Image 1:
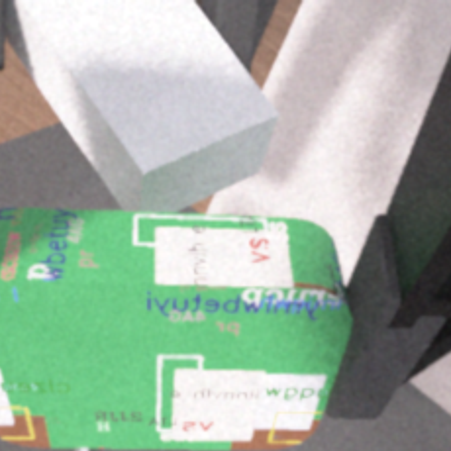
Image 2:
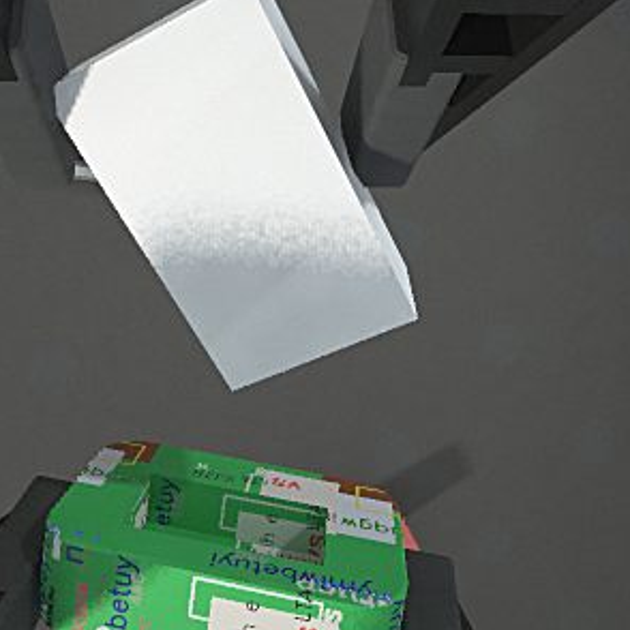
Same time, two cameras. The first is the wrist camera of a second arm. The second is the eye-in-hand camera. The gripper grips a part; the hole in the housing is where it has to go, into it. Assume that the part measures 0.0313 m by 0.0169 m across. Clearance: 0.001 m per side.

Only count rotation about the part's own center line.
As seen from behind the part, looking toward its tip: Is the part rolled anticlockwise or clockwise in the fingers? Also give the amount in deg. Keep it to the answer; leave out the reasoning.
clockwise, 8.6 degrees
